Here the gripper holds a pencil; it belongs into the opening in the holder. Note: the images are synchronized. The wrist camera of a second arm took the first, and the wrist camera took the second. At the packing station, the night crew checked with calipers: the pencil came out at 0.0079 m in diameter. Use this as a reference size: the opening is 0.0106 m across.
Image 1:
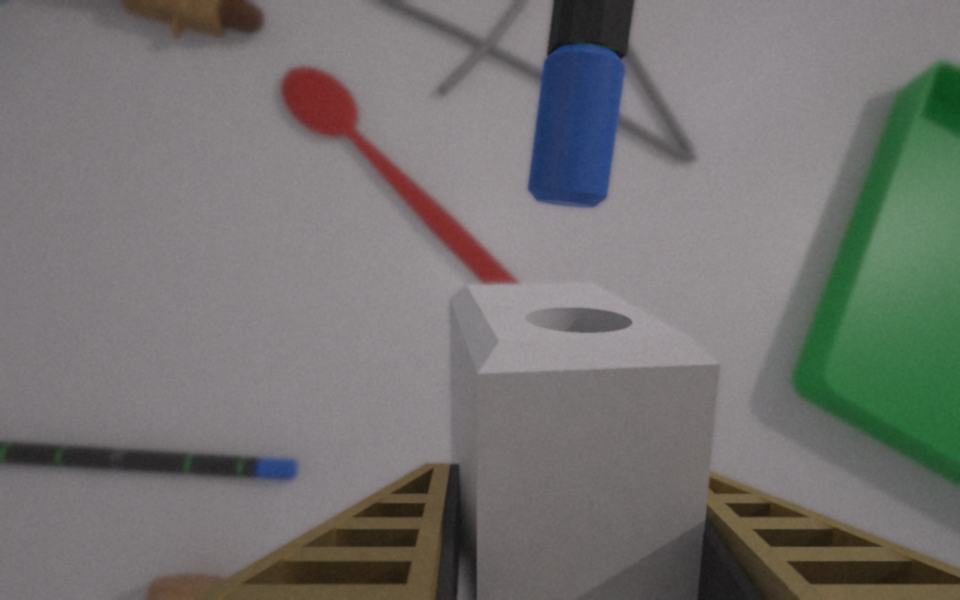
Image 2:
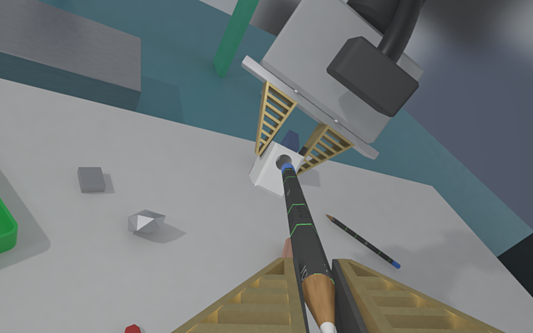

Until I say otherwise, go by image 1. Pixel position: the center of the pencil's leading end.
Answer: (565, 204)
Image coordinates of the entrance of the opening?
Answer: (577, 318)
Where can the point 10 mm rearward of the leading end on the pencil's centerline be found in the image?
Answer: (579, 100)
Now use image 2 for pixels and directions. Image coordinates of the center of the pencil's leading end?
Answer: (287, 169)
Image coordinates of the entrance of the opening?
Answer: (283, 162)
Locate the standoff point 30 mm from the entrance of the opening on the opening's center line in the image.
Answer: (294, 170)
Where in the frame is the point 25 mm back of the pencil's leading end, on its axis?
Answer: (289, 177)
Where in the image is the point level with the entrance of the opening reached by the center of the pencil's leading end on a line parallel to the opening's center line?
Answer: (284, 166)
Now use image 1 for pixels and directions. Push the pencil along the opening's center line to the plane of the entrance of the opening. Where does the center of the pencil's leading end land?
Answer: (561, 314)
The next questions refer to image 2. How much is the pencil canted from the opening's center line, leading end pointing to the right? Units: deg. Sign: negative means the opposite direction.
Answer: 9
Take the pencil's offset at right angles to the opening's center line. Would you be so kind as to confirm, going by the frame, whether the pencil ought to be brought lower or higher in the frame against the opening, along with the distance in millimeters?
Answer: Higher, 2.2 mm
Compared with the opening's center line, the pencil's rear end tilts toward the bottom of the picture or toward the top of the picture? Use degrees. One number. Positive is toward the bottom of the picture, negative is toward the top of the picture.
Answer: 1
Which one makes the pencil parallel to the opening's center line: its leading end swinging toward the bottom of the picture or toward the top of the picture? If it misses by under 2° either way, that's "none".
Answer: none
